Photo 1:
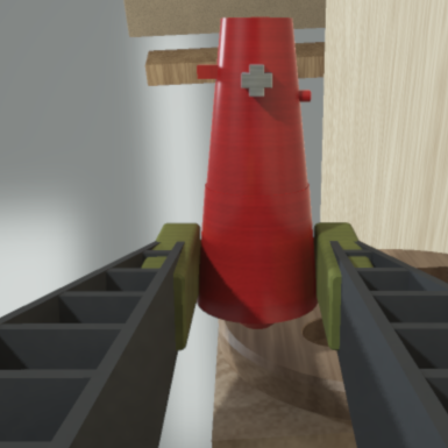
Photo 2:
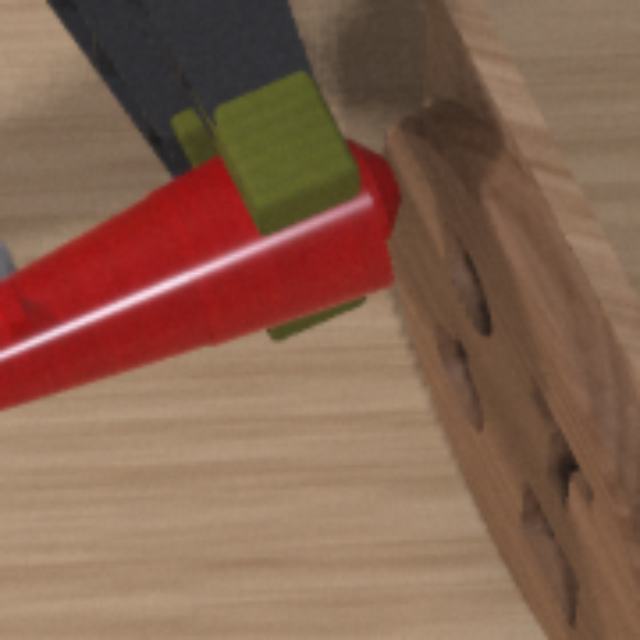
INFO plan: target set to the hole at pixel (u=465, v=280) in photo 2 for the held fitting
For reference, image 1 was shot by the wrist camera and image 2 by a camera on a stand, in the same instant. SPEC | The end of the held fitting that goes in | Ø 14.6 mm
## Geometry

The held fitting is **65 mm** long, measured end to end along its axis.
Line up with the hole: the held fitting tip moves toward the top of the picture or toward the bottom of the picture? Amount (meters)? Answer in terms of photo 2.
Down, 0.0164 m
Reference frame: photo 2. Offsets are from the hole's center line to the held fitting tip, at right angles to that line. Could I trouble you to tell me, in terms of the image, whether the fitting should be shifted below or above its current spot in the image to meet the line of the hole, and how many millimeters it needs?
Below, 16.4 mm
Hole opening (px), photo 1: [337, 330]
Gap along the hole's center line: 0.0072 m
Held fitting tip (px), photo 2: [391, 178]
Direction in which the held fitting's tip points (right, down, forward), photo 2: [0.91, -0.41, 0.08]
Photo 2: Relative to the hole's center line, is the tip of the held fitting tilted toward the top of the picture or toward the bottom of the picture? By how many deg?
Up, 1°
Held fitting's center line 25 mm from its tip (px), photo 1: [257, 212]
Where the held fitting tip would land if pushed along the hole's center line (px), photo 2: [440, 158]
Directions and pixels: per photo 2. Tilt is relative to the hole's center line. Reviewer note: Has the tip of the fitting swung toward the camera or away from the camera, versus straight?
The tip has swung 2° toward the camera.
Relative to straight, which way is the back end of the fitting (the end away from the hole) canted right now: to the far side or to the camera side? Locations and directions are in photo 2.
Far side
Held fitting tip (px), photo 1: [257, 323]
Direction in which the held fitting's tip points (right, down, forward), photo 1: [0.00, 0.97, 0.22]
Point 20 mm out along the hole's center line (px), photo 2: [332, 335]
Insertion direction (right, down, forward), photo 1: [0.05, 0.97, 0.23]
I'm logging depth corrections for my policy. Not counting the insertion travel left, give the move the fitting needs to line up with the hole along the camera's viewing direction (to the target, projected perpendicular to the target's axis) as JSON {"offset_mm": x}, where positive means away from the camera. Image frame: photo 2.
{"offset_mm": 13.2}
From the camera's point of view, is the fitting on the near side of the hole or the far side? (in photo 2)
The near side.
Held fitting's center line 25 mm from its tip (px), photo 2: [220, 253]
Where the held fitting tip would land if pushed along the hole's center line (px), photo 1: [258, 353]
